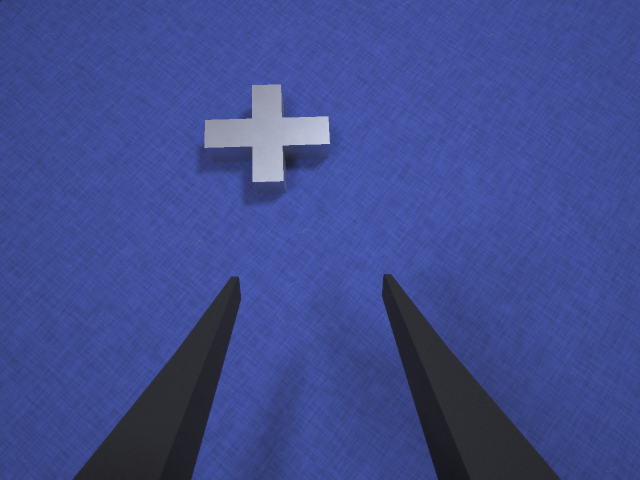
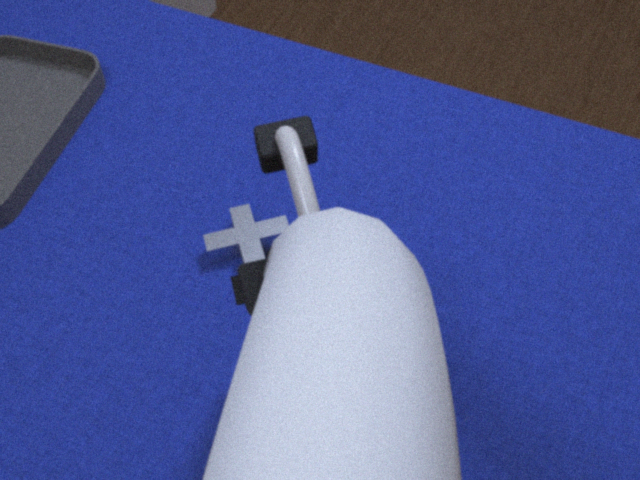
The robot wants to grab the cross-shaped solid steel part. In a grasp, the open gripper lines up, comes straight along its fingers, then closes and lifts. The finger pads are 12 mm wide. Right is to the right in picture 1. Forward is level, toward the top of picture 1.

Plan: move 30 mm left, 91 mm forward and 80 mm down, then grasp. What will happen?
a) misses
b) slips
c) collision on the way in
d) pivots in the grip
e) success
e

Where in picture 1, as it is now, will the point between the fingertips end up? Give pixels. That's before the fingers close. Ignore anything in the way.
(268, 160)

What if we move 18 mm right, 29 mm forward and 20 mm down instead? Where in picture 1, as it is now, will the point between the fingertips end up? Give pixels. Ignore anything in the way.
(347, 229)

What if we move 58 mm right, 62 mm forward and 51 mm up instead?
(490, 82)
